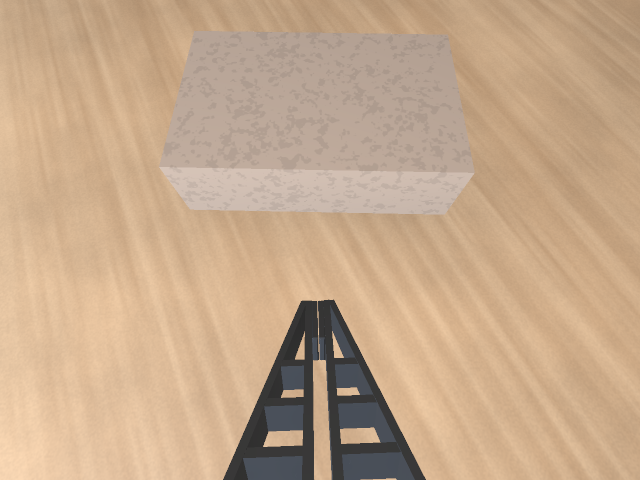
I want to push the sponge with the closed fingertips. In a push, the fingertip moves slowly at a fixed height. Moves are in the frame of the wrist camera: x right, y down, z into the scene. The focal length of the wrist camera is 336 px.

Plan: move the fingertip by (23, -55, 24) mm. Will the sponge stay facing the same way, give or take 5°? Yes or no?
No
